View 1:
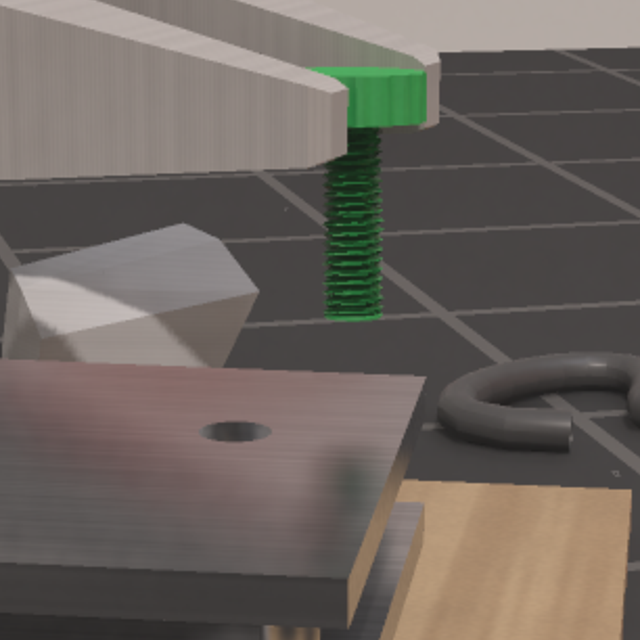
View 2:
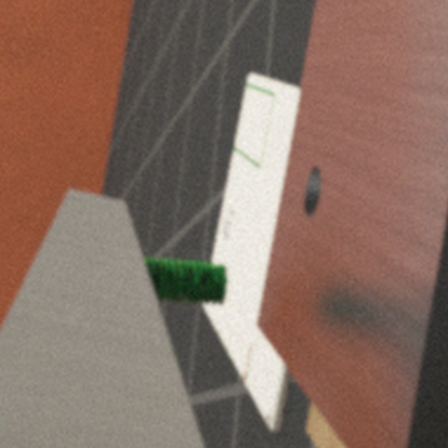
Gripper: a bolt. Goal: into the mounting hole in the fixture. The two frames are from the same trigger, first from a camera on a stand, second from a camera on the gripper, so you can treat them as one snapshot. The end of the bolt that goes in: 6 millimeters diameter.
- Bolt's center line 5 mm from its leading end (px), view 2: [188, 281]
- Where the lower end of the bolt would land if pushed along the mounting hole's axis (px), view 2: [274, 293]
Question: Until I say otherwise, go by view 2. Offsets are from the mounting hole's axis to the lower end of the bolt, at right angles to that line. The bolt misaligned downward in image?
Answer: Yes
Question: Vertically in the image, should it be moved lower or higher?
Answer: Higher
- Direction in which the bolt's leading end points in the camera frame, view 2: [0.98, 0.12, 0.14]
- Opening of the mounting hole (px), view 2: [312, 192]
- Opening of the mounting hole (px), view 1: [235, 431]
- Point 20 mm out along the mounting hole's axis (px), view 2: [167, 165]
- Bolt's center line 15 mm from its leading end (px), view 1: [352, 164]
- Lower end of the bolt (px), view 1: [353, 317]
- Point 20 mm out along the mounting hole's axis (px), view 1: [233, 221]
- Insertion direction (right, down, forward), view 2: [0.97, 0.20, 0.11]
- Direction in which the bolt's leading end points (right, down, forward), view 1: [-0.01, 0.98, 0.21]
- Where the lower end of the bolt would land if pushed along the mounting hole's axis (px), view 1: [352, 390]
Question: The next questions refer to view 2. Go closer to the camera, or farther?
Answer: Closer.
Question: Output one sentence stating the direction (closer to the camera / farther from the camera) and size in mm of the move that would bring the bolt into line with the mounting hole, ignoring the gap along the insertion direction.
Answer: Move it 11.5 mm closer to the camera.
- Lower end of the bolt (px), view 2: [223, 284]
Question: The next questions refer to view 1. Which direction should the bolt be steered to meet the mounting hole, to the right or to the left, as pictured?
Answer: It should be steered to the left.
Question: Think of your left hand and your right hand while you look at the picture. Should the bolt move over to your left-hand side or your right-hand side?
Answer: It should move over to the left-hand side.
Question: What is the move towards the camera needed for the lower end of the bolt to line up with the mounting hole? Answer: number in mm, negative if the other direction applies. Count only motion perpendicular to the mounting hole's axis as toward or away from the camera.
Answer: 14.4
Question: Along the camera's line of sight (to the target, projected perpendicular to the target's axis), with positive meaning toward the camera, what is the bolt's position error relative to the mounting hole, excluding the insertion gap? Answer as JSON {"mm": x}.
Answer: {"mm": -14.4}
